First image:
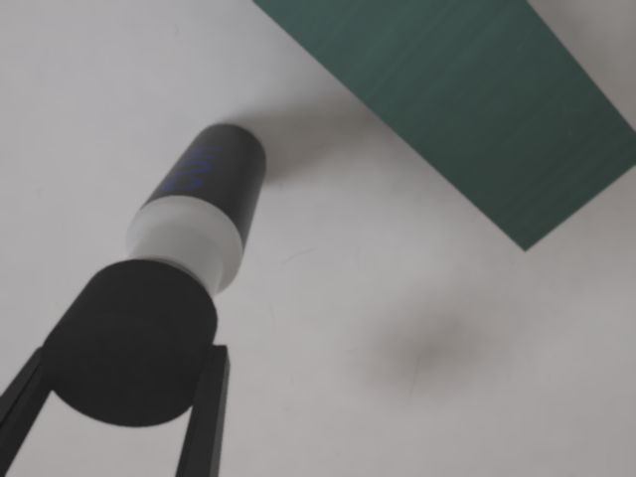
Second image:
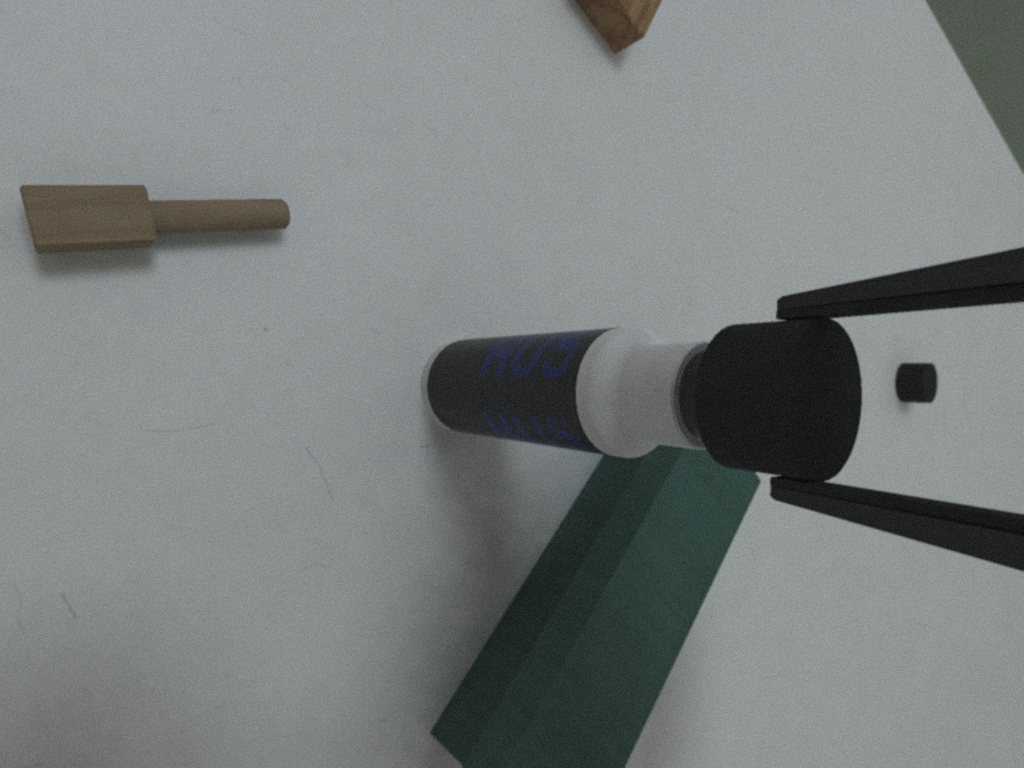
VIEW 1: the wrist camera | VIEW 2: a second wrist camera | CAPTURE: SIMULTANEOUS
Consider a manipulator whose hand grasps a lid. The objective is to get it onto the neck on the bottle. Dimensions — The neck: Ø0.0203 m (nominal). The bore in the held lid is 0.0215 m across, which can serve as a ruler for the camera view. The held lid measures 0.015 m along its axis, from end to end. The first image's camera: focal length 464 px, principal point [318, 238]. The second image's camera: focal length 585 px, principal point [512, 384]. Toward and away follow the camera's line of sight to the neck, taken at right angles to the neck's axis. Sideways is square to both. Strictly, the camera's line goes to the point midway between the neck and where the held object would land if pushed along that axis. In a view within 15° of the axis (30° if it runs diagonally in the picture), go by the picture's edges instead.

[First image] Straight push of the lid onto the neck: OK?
Yes. It's lined up and straight, so slide it straight on.
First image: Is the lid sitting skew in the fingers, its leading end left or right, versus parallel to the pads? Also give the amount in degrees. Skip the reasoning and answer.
0°
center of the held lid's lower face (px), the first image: [151, 315]
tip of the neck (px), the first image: [161, 298]
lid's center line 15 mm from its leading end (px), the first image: [122, 372]
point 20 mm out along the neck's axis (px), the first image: [125, 370]
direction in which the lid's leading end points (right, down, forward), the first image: [0.00, -0.49, 0.87]
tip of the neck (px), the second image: [706, 395]
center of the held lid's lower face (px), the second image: [736, 396]
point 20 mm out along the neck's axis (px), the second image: [816, 399]
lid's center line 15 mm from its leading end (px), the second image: [823, 399]
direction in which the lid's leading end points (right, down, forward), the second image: [-0.61, -0.02, 0.80]
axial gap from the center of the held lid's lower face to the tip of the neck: 5.9 mm
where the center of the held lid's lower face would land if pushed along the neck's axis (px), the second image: [708, 395]
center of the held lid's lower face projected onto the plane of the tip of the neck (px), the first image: [160, 296]
